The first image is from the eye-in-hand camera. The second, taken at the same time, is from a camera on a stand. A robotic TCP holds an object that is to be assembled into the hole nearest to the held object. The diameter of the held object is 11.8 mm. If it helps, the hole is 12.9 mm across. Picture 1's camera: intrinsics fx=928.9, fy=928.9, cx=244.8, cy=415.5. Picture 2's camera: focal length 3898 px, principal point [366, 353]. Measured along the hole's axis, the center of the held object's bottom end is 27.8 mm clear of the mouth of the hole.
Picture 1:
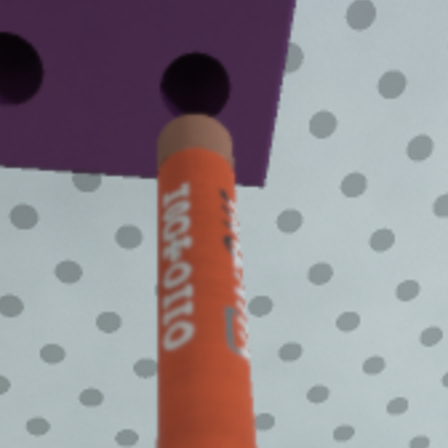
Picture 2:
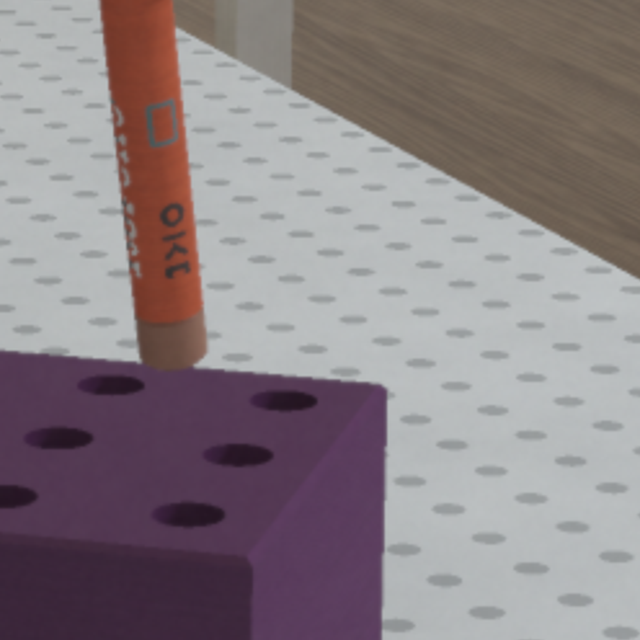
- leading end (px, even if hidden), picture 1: [194, 143]
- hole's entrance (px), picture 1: [195, 88]
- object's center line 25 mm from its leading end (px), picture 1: [198, 246]
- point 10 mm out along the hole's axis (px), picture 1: [201, 108]
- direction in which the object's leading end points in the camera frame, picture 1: [-0.06, -0.77, 0.63]
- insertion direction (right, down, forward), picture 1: [-0.14, -0.63, 0.77]
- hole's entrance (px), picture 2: [188, 514]
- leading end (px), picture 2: [174, 357]
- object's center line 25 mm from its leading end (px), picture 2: [159, 225]
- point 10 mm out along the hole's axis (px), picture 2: [188, 459]
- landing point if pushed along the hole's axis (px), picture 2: [172, 511]
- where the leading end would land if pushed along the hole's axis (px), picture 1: [179, 82]
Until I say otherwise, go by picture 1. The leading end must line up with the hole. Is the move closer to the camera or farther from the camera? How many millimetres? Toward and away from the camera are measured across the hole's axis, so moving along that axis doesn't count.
1.8 mm farther
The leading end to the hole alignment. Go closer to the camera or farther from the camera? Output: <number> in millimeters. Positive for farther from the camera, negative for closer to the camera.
+1.8
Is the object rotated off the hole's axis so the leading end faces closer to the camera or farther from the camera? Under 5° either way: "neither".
closer
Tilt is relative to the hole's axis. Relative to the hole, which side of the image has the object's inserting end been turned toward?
Right
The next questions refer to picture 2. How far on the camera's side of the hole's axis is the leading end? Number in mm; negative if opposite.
-1.6
